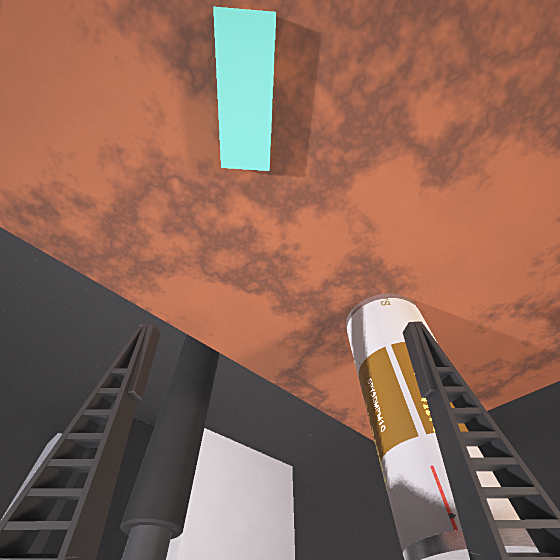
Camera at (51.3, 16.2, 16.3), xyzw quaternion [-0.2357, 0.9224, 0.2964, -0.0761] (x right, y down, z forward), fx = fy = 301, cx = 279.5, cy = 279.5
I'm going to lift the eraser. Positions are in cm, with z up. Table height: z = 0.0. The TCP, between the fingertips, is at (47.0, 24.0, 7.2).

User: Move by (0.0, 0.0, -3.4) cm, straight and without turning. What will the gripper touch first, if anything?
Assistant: The can
